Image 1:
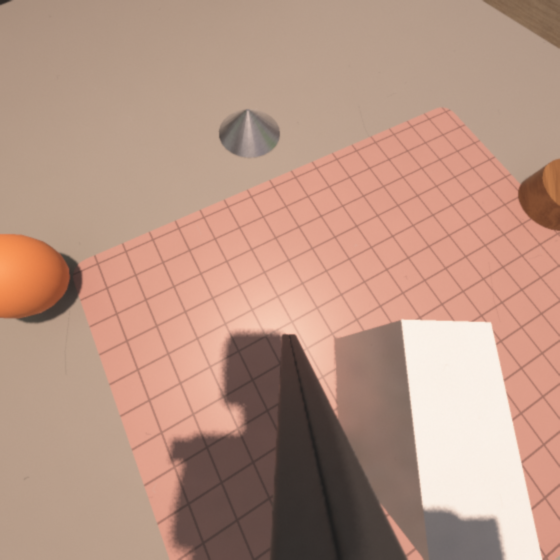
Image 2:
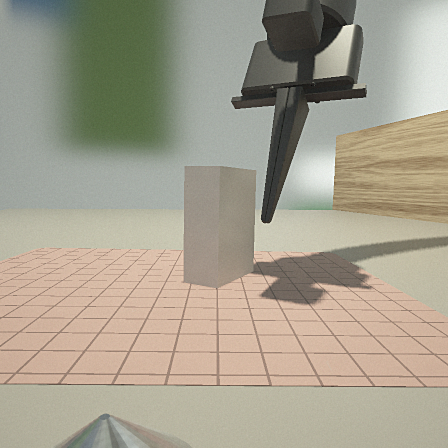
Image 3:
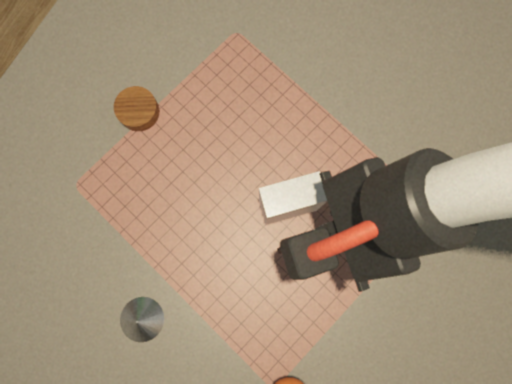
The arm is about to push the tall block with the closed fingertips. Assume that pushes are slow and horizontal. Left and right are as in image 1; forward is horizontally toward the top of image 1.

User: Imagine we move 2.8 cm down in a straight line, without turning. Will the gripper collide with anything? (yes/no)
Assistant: no
